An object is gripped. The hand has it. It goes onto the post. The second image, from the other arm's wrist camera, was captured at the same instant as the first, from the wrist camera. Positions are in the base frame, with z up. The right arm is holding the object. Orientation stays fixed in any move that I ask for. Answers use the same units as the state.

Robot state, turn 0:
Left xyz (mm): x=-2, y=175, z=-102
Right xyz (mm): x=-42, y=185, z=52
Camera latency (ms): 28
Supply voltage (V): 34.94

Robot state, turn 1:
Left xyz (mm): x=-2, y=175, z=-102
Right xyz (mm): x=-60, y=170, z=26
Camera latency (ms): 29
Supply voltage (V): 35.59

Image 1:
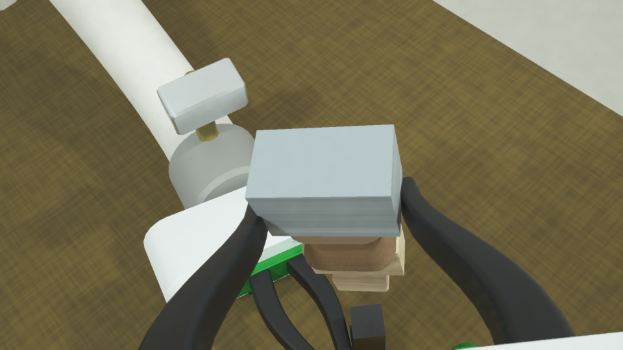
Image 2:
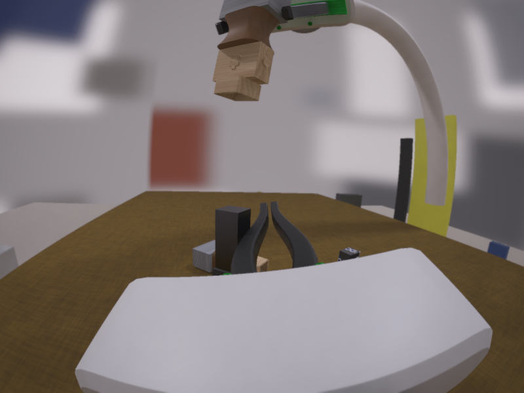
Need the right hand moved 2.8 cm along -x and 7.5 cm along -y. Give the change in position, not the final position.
x=-28, y=-75, z=0
